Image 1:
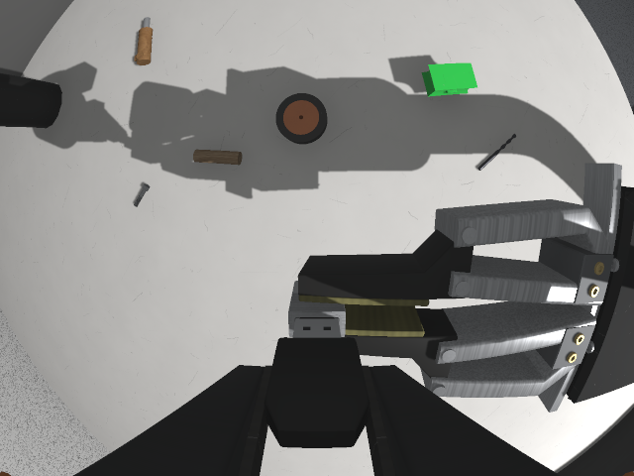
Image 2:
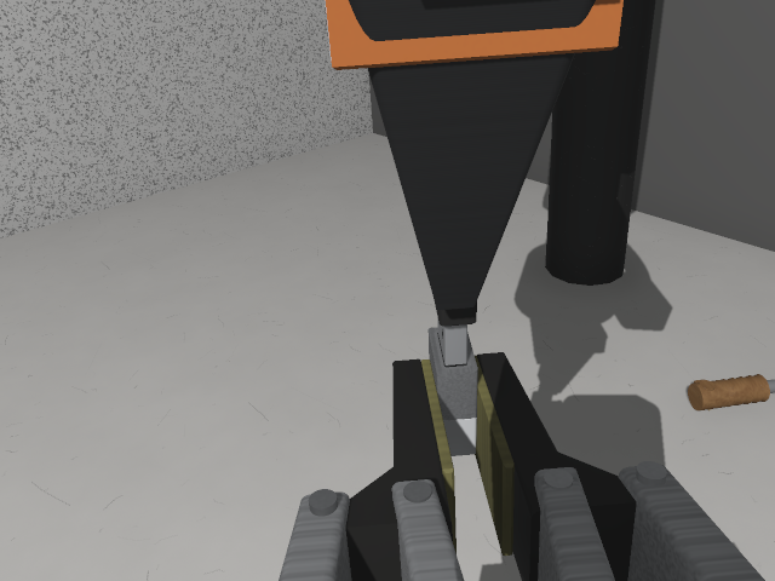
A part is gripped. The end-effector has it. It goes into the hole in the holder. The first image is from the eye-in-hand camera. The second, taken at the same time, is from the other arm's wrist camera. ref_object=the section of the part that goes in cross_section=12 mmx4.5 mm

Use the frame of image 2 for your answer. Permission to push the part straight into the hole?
Yes. It's lined up and straight, so slide it straight in.

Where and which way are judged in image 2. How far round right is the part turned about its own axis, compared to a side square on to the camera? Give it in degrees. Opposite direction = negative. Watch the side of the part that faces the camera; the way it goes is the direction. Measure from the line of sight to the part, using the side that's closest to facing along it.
8
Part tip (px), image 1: (316, 325)
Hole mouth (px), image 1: (317, 324)
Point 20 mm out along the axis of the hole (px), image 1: (317, 368)
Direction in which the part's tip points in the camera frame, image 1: [0.00, -0.21, 0.98]
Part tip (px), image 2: (451, 347)
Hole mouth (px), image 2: (451, 348)
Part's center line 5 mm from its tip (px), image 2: (451, 328)
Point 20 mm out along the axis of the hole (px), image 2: (451, 267)
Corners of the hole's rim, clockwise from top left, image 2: (437, 332), (458, 330), (468, 365), (444, 367)
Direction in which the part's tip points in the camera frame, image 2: [0.06, 0.84, 0.54]
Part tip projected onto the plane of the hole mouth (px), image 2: (451, 348)
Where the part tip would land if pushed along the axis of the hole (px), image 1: (316, 324)
